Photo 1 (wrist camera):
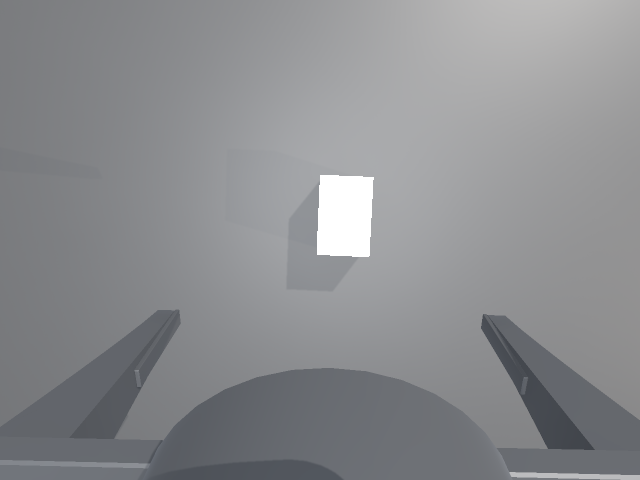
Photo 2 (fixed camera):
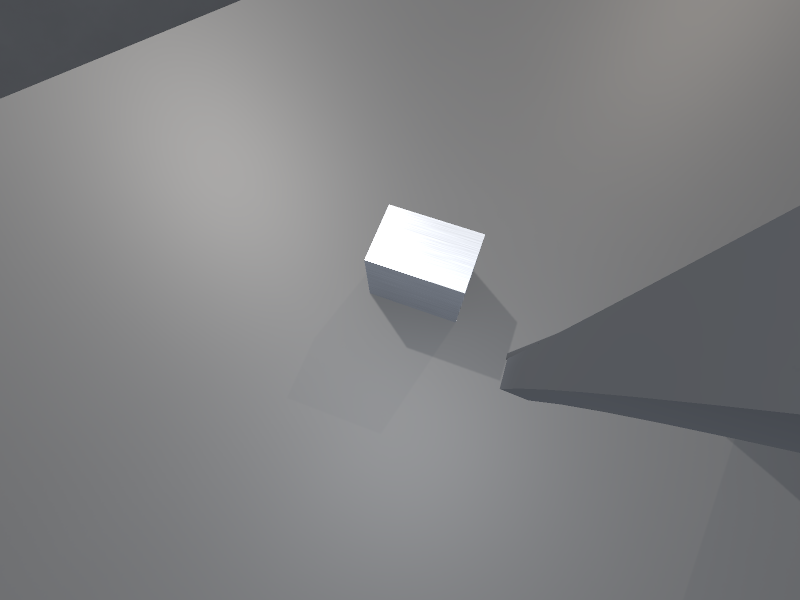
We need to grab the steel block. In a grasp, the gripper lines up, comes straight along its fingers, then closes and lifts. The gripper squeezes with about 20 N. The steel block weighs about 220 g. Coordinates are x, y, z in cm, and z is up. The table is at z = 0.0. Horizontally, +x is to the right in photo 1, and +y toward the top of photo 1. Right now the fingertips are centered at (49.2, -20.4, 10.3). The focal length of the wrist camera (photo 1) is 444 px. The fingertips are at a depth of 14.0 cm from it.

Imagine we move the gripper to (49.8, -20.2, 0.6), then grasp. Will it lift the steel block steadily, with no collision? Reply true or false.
false

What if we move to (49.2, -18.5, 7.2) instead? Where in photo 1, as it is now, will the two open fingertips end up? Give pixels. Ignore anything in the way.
(206, 245) and (456, 248)
